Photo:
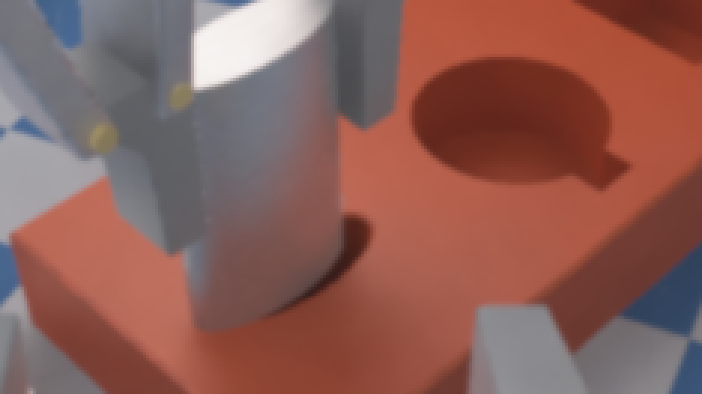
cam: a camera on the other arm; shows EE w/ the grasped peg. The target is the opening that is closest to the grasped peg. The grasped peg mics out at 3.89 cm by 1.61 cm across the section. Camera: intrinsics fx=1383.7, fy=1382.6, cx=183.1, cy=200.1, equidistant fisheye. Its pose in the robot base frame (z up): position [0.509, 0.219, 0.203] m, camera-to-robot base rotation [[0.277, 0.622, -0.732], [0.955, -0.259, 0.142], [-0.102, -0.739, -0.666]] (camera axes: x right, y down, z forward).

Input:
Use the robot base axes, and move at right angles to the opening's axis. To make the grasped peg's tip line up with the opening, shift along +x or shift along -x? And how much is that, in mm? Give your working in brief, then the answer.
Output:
Move right ≈ 6.2 mm, along [0.28, 0.96, 0.00]
Move to the far side ≈ 3.3 mm, along [-0.96, 0.28, 0.00]
x: 6.2 × 0.28 + 3.3 × -0.96 = -1.4 mm
Answer: 1.4 mm -x
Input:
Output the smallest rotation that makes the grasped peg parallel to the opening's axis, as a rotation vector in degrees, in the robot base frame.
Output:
[0, 0, 0]
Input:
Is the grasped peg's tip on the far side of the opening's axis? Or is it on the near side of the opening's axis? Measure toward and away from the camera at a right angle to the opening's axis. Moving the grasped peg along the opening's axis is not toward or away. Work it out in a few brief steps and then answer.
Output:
Leading end at (268, 278), opening at (298, 264)
Gap along the axis ≈ 0.2 mm
Pushed straight in, it lands at (268, 278)
Its miss has a component of 11.6 px to the near side
Scale that way ≈ 3.48 px/mm
Offset = 11.6 / 3.48 = 3.3 mm
Answer: near side
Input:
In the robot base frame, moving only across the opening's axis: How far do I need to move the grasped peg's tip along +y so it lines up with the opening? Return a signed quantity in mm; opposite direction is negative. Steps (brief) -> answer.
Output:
Move right ≈ 6.2 mm, along [0.28, 0.96, 0.00]
Move to the far side ≈ 3.3 mm, along [-0.96, 0.28, 0.00]
y: 6.2 × 0.96 + 3.3 × 0.28 = 6.9 mm
Answer: +6.9
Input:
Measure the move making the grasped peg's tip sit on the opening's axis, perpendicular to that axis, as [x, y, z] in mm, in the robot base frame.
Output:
[-1.5, 6.9, 0.0]
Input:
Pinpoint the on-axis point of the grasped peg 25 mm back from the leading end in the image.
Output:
(260, 186)
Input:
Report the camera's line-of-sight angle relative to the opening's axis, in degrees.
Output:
45
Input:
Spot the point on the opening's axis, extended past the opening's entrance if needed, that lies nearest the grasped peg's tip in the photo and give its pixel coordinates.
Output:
(298, 264)
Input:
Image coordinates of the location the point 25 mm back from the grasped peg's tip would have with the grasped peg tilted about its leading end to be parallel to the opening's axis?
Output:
(260, 186)
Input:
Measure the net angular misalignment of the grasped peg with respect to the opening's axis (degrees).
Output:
0
